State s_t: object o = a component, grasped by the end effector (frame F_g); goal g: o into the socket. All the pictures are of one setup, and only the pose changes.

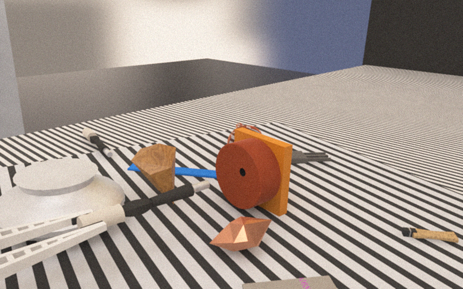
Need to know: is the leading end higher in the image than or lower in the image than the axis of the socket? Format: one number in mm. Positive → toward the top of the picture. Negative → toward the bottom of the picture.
0
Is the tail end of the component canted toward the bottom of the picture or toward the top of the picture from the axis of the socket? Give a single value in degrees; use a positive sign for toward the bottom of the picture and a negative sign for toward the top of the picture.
0
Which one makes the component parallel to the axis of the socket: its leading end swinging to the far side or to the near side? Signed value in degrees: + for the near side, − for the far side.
0
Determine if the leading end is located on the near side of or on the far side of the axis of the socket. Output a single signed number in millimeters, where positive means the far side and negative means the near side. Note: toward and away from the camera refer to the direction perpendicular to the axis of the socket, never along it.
0
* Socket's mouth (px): (242, 172)
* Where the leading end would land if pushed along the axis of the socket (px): (242, 172)

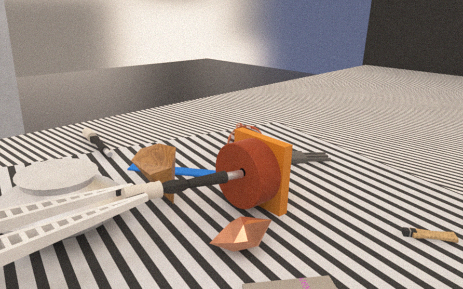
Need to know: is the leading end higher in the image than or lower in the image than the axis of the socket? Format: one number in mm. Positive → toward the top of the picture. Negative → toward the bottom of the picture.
-1
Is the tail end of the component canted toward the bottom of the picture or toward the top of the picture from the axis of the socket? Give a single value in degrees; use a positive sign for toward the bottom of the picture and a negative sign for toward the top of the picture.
-7
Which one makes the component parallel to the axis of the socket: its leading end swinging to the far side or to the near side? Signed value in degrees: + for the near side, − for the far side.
-6
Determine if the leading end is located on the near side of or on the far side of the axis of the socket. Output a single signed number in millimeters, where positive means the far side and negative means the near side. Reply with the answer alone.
-2
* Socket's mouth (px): (242, 172)
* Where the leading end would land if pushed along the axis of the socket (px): (244, 172)

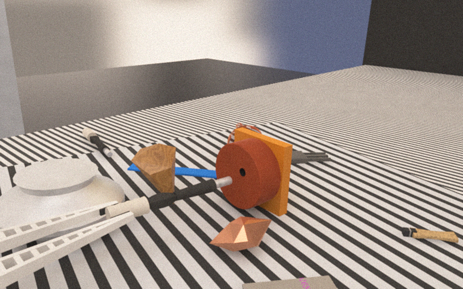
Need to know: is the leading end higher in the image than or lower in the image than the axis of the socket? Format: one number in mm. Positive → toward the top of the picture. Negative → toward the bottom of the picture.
-3
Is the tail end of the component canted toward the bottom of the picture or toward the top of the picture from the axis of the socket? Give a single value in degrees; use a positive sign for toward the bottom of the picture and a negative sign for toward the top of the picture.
-2
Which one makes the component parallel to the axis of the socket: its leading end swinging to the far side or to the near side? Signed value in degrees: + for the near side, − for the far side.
-5
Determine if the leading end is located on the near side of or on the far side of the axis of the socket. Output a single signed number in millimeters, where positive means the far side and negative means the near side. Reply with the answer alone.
-3
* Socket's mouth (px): (242, 172)
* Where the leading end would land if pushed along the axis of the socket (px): (246, 174)

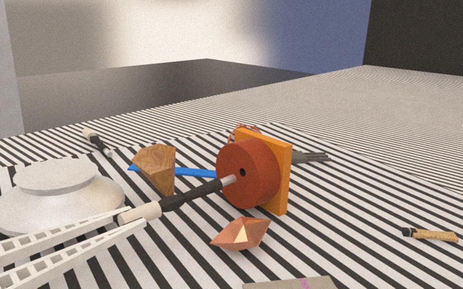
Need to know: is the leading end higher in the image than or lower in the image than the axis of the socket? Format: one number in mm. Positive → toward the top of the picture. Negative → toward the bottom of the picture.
-2
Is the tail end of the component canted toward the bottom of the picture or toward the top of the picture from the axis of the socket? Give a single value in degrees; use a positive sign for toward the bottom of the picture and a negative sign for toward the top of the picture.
2
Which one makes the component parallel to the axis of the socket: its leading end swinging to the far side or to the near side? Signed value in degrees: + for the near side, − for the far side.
-1
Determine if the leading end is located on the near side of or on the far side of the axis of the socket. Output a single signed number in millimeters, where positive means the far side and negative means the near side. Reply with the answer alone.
-2
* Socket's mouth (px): (242, 172)
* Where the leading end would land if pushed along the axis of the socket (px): (244, 174)

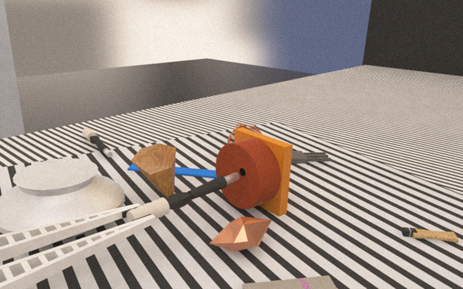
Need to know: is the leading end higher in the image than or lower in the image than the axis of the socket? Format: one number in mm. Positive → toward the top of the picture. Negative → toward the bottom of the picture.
-2
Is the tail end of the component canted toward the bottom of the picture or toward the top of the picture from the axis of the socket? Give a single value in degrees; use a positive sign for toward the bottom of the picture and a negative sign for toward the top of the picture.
3
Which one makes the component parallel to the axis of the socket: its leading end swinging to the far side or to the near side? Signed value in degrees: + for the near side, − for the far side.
2
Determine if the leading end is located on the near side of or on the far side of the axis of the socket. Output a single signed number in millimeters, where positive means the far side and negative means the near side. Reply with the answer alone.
1
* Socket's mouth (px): (242, 172)
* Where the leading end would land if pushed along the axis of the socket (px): (242, 174)

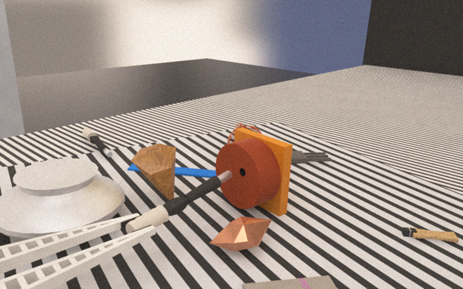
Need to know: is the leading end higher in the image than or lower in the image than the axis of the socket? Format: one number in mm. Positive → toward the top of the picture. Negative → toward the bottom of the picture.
2
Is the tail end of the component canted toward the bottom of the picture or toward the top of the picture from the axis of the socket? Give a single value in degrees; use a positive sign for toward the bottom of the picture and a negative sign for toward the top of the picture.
9
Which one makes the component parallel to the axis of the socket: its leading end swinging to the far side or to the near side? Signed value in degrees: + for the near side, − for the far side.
5
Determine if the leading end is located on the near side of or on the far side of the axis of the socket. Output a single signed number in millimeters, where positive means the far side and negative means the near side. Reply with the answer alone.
3
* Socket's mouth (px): (242, 172)
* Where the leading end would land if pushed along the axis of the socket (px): (239, 170)

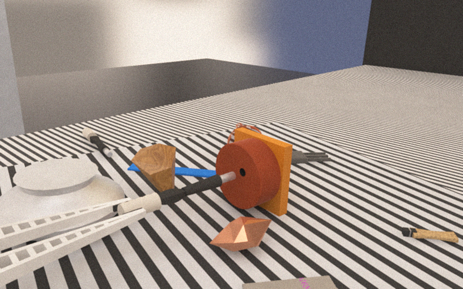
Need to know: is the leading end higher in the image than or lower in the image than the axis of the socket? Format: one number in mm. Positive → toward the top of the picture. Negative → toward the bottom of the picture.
0
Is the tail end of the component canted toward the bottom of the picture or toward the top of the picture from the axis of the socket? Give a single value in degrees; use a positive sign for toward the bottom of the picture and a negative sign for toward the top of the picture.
0
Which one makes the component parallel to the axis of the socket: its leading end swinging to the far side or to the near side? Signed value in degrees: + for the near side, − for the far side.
0
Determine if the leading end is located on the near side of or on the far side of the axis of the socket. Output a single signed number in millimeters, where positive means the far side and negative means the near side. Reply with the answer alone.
0
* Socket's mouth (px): (242, 172)
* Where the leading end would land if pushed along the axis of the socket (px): (242, 172)

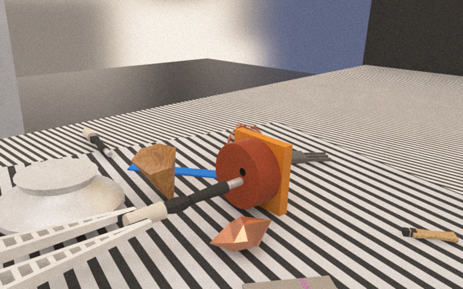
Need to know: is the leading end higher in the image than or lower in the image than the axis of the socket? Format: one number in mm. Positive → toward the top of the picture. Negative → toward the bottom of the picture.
-6
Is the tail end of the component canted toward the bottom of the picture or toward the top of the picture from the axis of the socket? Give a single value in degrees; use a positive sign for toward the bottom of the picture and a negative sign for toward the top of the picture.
1
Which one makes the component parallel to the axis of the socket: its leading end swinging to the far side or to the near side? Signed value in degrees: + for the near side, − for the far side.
-1
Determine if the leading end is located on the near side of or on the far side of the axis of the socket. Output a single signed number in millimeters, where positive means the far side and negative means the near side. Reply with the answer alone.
-9
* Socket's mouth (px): (242, 172)
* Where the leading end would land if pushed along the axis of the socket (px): (251, 177)
